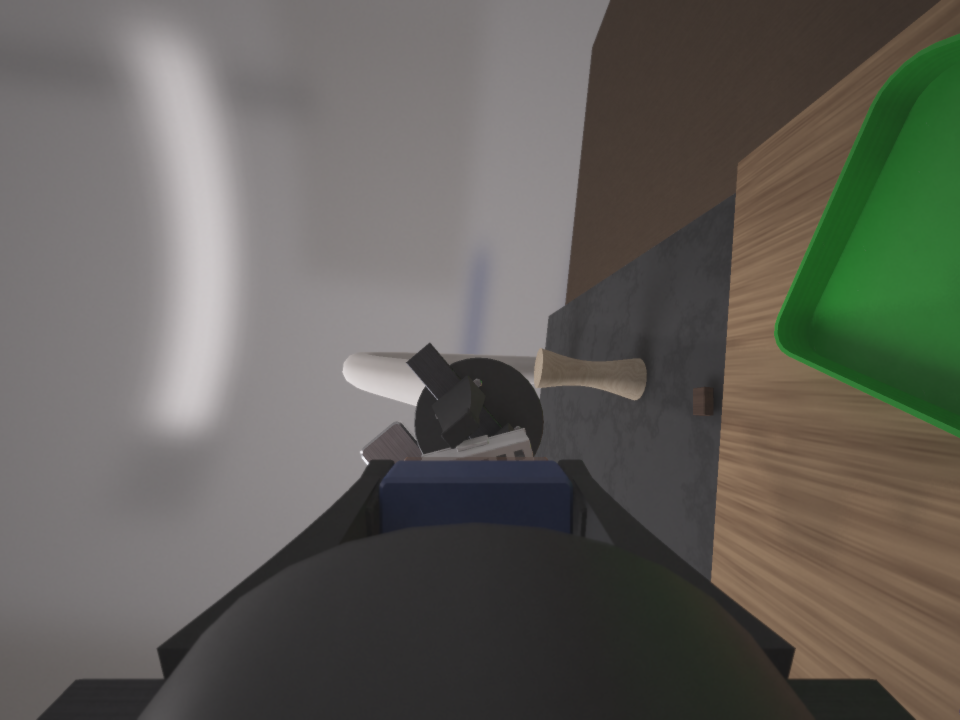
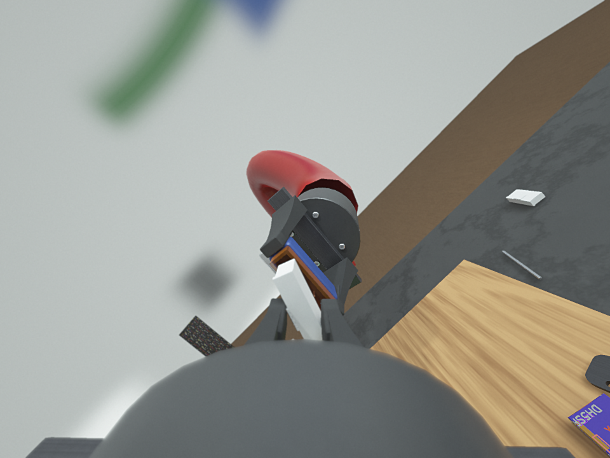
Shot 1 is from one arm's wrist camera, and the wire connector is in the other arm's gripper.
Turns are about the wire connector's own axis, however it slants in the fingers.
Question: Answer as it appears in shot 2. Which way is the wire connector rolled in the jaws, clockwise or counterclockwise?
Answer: Counterclockwise

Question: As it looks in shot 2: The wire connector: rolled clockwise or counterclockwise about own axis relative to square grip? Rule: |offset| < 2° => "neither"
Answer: Counterclockwise

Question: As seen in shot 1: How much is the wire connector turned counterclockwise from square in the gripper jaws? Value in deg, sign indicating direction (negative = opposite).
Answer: -26
